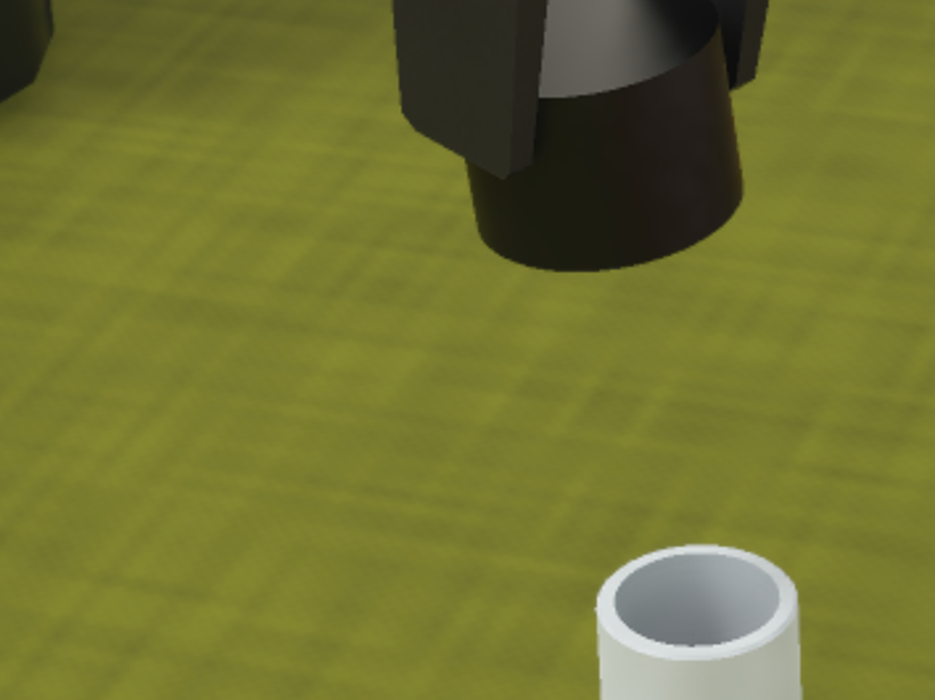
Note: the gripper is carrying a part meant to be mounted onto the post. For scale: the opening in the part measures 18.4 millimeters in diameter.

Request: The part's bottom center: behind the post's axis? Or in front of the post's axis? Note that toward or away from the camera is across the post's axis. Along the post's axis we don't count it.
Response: behind
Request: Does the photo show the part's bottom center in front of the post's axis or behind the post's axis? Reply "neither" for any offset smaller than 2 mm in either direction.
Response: behind
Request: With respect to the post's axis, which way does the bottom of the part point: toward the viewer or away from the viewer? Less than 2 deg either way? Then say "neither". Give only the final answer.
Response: neither
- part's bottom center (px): (610, 207)
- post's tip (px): (696, 598)
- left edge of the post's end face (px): (596, 603)
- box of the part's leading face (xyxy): [478, 145, 743, 273]
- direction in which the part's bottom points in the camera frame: [0.15, 0.90, 0.41]
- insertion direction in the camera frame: [0.05, 0.90, 0.42]
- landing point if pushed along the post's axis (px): (630, 565)
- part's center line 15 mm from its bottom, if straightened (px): (602, 50)
